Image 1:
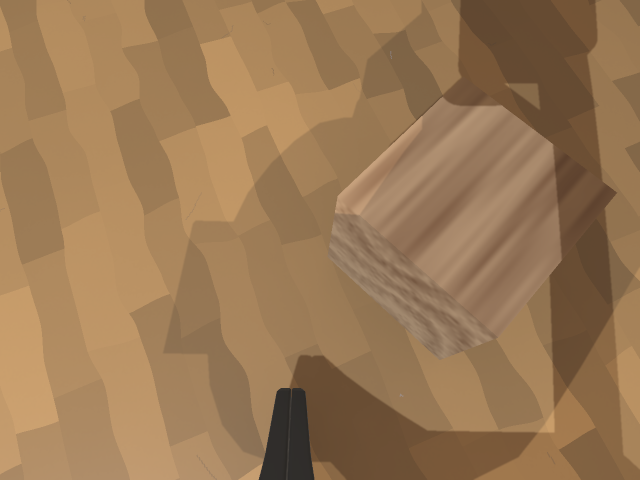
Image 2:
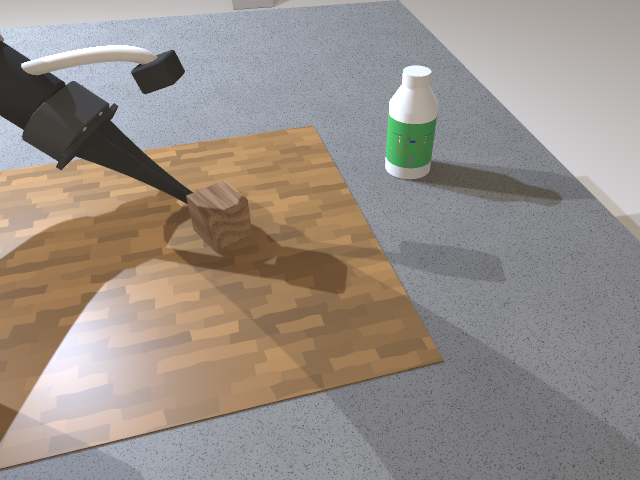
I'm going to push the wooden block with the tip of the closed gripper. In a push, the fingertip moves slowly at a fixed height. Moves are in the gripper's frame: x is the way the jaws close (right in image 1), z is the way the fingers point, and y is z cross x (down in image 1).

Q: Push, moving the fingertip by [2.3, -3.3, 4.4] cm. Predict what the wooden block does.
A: It slides, and turns clockwise by about 35° (seen from above).

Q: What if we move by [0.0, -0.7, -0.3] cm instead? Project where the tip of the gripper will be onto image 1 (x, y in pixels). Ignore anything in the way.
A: [290, 394]
